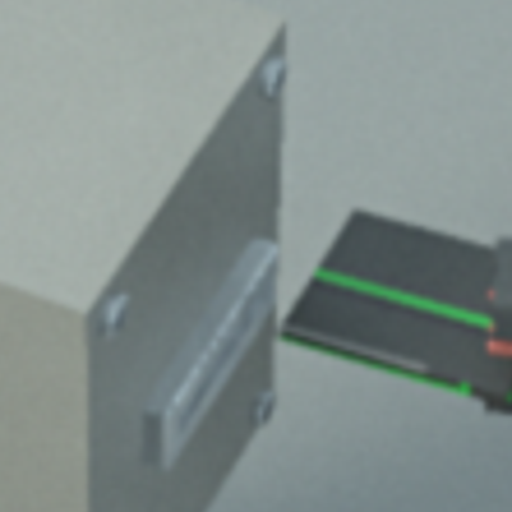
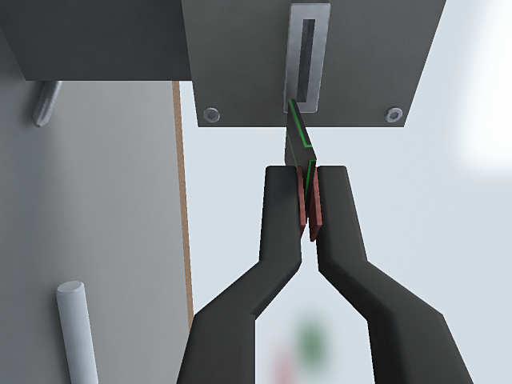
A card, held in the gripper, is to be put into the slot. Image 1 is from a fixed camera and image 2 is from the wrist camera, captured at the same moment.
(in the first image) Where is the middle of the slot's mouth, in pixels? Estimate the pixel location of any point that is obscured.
(223, 358)

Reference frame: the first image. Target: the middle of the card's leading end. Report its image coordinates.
(316, 272)

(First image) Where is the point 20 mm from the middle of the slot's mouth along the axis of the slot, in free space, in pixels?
(366, 410)

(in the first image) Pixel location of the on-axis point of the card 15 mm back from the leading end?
(421, 303)

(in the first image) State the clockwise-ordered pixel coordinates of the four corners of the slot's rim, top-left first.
(266, 283), (265, 301), (180, 434), (180, 416)

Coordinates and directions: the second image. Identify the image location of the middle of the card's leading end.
(289, 131)

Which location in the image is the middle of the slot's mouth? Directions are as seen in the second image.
(304, 64)

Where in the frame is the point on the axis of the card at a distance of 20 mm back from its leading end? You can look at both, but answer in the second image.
(299, 167)

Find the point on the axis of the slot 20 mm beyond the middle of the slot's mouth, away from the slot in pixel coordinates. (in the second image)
(313, 93)

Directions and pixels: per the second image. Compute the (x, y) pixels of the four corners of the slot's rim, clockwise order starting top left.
(303, 19), (315, 19), (306, 102), (296, 102)

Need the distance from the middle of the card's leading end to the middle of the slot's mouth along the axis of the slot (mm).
3.0

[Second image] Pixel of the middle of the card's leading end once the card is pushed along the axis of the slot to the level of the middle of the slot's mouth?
(288, 126)

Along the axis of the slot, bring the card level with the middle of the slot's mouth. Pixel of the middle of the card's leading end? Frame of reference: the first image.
(295, 265)

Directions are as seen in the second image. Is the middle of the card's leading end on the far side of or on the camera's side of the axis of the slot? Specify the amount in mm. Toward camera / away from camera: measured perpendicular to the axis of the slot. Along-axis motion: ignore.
20.1 mm to the far side

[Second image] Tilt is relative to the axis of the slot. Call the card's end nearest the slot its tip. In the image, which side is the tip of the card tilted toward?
Left

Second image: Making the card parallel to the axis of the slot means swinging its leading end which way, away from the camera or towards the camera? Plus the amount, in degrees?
1.6° away

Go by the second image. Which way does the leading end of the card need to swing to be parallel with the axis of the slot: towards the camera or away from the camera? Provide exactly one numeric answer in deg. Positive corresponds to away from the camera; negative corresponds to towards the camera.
1.6
